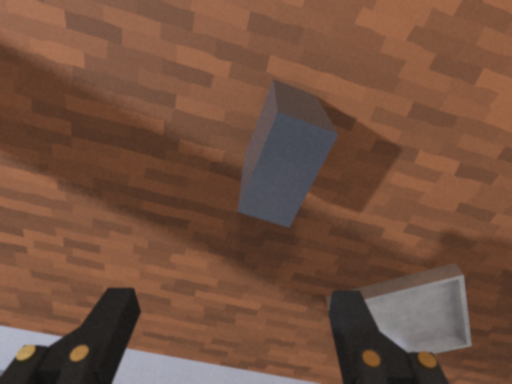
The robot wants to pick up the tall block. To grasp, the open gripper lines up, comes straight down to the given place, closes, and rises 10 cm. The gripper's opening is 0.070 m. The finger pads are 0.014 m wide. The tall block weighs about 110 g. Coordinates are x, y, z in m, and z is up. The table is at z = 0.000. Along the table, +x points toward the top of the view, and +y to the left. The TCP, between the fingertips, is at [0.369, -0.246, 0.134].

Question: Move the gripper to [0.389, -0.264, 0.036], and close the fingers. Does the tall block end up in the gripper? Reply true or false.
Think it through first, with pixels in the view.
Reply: Open fingertips: [217, 147] and [334, 148]
Their height above the table: 0.036 m
Way in: clear.
The fingers overlap it by 0.037 m from their tips.
Width at the pads: 0.038 m
Once gripped, the pads press on it head-on.
Weight: about 110 g
Center of mass: [280, 147], 0.001 m horizontally from the middle of where it's gripped
The pads can hold that.
Answer: true
